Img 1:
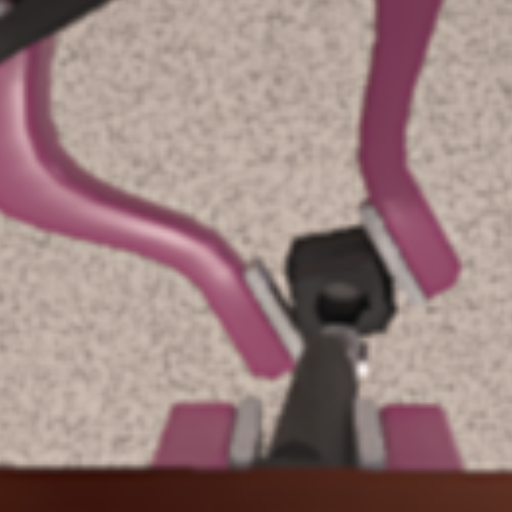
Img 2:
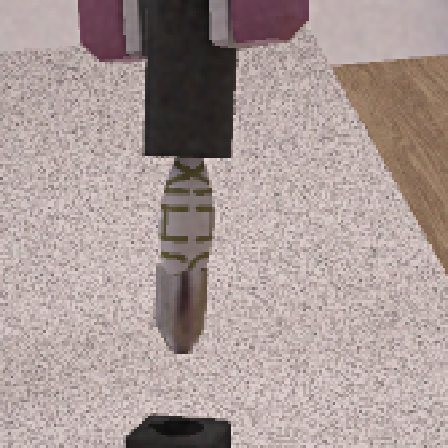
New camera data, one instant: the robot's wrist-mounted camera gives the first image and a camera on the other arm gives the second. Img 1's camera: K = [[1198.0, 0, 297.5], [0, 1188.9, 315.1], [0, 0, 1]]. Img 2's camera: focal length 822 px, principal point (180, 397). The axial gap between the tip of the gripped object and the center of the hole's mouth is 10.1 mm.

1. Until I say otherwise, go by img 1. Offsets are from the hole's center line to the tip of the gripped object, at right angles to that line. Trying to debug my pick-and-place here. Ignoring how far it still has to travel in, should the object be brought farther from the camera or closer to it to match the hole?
Closer
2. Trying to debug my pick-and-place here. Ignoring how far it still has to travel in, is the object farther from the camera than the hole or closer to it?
Farther
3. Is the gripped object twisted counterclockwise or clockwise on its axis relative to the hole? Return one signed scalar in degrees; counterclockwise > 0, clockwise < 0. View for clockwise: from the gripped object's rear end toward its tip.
-13.1
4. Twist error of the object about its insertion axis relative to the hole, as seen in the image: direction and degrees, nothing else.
clockwise 13.1°
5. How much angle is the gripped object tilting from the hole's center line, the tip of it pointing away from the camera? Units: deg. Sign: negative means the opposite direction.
-1.4
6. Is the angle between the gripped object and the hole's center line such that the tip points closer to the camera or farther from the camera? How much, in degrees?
1.4 deg closer
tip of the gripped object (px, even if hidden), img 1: (340, 339)
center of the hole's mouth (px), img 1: (339, 307)
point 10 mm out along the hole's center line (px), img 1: (337, 327)
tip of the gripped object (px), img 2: (181, 351)
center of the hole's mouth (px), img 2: (179, 427)
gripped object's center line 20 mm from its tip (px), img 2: (187, 196)
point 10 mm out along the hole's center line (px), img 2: (177, 355)
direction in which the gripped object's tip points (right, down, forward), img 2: [-0.04, 0.95, 0.30]
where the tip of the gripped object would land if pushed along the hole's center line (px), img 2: (182, 423)
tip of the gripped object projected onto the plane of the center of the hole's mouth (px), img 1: (341, 318)
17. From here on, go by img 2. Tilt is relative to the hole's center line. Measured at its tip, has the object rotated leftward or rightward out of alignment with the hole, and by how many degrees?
Leftward, 3.1°
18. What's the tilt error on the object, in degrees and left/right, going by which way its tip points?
3.1° left
